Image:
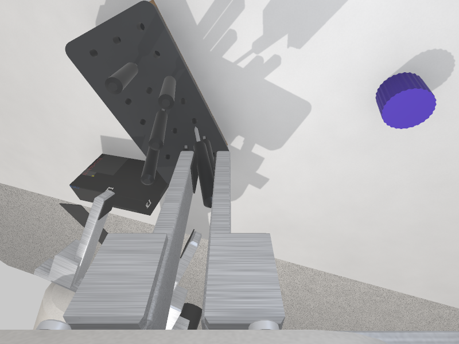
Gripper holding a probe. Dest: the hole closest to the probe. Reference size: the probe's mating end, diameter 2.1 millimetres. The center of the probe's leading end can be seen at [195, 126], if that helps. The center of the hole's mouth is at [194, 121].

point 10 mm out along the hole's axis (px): [194, 126]
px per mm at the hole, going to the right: 1.5
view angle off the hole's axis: 20°
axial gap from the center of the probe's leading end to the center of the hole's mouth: 17.5 mm
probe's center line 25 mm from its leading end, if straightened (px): [197, 144]
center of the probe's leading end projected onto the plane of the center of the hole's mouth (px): [194, 117]
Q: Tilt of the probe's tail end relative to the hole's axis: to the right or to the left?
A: right
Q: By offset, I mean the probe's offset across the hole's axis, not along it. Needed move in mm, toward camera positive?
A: -2.7 mm
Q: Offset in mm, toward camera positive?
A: 2.7 mm
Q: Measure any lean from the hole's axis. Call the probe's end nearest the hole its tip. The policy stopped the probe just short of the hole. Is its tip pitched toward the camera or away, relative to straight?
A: Its tip is pitched toward the camera.
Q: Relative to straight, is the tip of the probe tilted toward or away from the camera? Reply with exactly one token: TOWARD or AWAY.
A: TOWARD
